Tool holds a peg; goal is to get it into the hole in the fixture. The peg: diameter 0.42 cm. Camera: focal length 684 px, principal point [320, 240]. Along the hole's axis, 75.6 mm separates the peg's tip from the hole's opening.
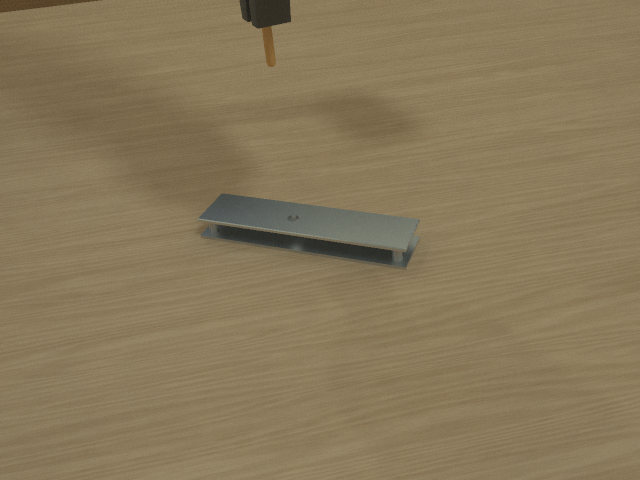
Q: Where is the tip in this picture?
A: [271, 66]

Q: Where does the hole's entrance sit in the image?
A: [292, 218]

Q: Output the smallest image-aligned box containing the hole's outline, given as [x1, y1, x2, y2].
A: [286, 215, 298, 221]

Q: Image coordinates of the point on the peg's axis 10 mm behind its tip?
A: [268, 43]

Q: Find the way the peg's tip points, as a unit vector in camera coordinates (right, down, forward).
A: [0.10, 0.86, 0.50]

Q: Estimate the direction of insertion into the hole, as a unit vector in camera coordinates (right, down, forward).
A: [0.07, 0.83, 0.55]

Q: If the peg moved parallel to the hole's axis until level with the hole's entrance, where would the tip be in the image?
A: [288, 215]

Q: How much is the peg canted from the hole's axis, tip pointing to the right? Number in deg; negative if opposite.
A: 1

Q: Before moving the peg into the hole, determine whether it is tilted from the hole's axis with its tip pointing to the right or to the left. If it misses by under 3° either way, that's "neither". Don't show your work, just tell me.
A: neither

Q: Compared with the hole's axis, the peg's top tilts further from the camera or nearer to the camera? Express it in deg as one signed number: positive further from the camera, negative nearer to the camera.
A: 3

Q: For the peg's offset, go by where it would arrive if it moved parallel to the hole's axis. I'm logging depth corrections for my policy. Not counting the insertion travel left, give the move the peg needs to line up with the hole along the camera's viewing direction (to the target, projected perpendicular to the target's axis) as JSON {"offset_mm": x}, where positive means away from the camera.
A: {"offset_mm": -3}

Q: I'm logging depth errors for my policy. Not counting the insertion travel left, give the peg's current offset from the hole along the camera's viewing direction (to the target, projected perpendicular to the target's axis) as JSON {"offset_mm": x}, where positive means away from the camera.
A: {"offset_mm": 3}
